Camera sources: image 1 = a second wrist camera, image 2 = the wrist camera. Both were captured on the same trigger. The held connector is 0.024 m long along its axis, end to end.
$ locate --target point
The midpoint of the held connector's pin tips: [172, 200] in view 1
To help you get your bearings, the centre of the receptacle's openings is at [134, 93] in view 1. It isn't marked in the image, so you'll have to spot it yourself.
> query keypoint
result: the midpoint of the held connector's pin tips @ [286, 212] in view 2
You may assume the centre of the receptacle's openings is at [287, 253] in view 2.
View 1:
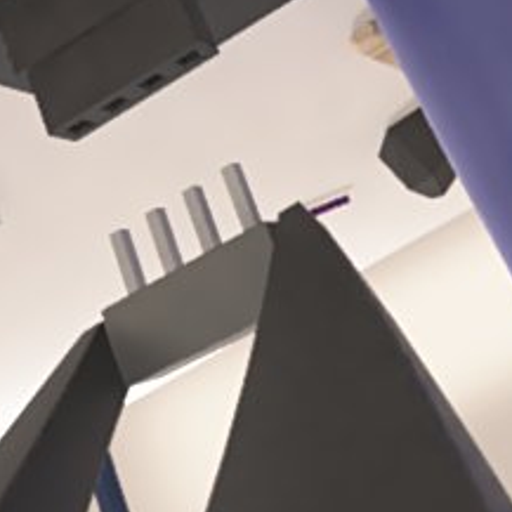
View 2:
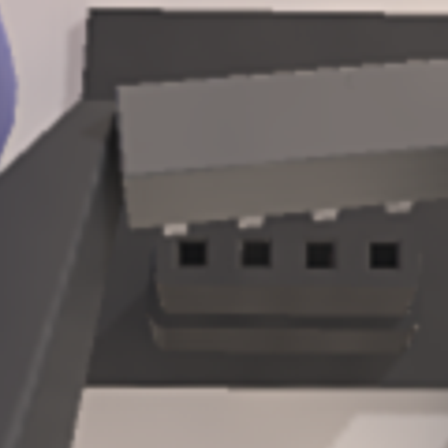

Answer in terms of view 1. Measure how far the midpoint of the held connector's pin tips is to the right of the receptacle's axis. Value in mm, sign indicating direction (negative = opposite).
-0.6

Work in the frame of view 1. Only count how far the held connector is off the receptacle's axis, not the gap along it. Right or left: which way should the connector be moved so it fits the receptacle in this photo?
right

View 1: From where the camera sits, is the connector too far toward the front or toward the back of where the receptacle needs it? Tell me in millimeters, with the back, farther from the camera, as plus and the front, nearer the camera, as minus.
-2.9 mm

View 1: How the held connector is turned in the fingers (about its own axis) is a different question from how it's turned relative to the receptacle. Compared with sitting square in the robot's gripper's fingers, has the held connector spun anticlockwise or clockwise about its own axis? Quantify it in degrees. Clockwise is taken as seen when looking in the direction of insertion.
Anticlockwise, 8°

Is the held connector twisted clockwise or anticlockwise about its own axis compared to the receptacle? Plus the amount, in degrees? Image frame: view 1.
Anticlockwise, 8°
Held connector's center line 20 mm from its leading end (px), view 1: [214, 318]
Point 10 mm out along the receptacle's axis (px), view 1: [154, 143]
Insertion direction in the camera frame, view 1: [-0.43, -0.84, 0.34]
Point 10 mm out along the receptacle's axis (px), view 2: [289, 225]
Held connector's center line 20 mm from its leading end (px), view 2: [300, 133]
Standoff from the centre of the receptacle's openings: 21.4 mm
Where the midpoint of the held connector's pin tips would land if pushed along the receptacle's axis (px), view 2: [282, 275]
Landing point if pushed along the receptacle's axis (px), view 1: [128, 88]

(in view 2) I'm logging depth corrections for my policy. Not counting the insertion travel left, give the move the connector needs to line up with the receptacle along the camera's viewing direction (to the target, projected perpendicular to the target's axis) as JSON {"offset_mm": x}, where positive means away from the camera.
{"offset_mm": 2.9}

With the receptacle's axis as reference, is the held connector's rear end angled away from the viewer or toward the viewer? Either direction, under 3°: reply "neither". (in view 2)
neither
